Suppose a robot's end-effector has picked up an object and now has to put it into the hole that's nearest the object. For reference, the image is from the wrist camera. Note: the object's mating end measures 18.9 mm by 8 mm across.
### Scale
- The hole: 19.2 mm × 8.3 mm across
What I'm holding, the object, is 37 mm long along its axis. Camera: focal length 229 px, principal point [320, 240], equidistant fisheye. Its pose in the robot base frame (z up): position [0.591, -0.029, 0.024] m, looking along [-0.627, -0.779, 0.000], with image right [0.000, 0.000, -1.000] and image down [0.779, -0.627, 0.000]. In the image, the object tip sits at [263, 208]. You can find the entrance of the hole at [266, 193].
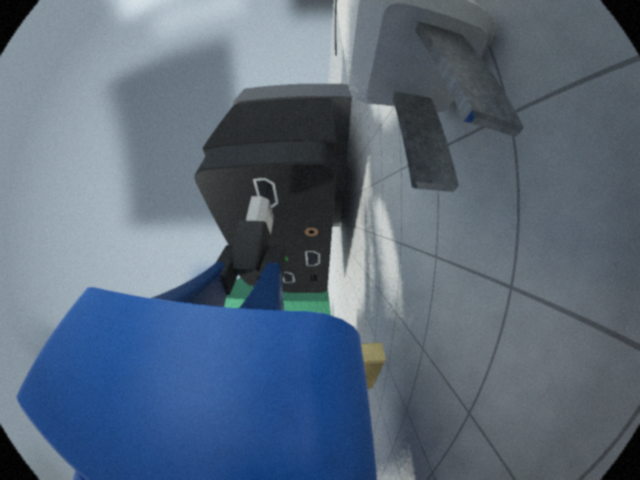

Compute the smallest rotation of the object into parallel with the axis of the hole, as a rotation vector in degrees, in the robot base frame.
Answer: [0, 2, 6]
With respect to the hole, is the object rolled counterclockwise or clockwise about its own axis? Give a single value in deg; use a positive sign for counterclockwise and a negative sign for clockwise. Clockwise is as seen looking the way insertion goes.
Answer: 0
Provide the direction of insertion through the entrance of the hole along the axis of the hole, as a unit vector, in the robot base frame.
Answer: [-1.00, 0.07, 0.00]
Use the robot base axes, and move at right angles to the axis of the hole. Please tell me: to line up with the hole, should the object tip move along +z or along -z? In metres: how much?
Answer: 0.000 m
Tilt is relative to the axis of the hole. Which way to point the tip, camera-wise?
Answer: Away from the camera.
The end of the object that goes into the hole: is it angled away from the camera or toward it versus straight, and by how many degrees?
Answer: Toward the camera, 6°
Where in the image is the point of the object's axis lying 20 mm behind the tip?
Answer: [257, 243]
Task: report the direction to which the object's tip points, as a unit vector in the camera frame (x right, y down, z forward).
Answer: [0.03, -0.88, 0.48]
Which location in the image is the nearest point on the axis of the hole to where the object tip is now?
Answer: [263, 207]
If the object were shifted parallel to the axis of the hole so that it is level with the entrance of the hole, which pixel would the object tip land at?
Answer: [266, 193]
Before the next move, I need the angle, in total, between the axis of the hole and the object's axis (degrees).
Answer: 6
